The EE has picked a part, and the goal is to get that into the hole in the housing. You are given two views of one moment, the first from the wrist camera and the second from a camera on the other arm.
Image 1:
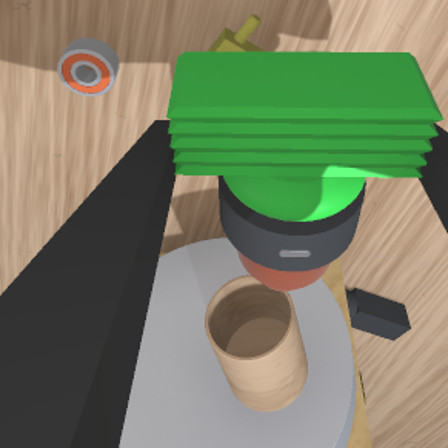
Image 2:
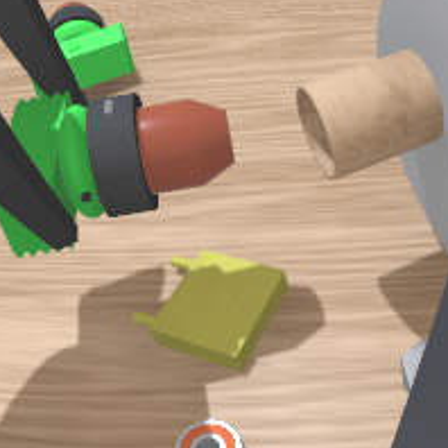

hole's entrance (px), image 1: (248, 314)
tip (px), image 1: (282, 265)
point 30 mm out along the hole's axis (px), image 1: (231, 263)
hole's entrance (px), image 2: (315, 133)
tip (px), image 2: (230, 136)
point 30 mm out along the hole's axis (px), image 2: (226, 165)
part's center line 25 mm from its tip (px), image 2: (156, 149)
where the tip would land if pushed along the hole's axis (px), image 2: (298, 111)
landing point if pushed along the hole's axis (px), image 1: (292, 307)
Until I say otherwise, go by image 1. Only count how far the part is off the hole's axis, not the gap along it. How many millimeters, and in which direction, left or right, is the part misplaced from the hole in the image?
15.3 mm, right
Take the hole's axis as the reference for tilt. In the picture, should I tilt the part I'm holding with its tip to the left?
No
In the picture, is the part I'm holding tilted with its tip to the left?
Yes
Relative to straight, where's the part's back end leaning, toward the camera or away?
It's leaning toward the camera.
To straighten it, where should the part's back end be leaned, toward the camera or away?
It should be leaned away from the camera.
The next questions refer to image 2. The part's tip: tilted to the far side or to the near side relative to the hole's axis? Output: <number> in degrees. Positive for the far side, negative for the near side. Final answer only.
-7
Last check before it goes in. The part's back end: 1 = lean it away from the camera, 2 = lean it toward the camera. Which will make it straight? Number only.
2
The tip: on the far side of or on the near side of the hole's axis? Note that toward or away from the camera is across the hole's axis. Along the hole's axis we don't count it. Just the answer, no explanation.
far side
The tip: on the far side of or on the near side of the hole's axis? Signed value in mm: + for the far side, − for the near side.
13.1
